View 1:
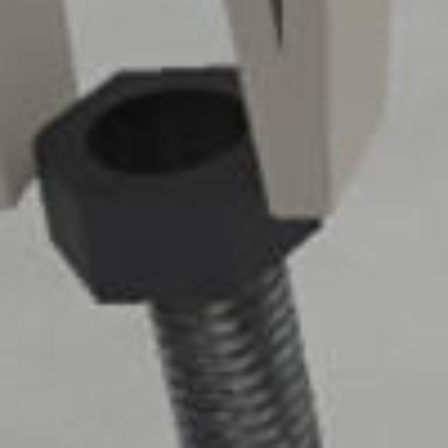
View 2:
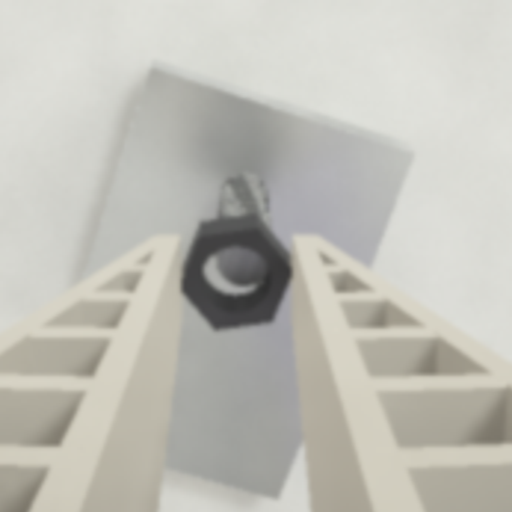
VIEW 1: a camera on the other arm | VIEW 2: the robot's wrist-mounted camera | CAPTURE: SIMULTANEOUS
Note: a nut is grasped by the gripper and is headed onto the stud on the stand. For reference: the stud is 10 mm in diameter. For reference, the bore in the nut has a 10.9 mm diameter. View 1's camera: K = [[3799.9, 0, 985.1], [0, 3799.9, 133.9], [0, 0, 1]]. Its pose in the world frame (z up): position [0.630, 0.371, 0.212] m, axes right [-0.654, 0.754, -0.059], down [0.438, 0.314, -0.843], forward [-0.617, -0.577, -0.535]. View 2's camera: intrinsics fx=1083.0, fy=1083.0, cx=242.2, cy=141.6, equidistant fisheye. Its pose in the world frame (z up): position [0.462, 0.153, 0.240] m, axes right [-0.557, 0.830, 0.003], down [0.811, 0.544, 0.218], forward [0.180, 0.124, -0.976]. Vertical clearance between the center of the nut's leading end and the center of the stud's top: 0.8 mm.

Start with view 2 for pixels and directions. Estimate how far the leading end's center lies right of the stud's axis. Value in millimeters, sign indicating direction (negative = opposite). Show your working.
Leading end at [235, 262], stud at [244, 261]
Gap along the axis ≈ 0.8 mm
Pushed straight on, it lands at [235, 261]
Its miss has a component of 8.9 px left
Scale that way ≈ 6.09 px/mm
Offset = 8.9 / 6.09 = 1.5 mm
Final answer: -1.5
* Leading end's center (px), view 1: [187, 236]
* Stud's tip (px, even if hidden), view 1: [210, 246]
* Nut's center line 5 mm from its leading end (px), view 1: [175, 174]
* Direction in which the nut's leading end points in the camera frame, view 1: [0.04, 0.84, 0.54]
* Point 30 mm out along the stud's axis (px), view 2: [245, 331]
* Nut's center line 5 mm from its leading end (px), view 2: [236, 272]
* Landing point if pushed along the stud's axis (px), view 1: [189, 246]
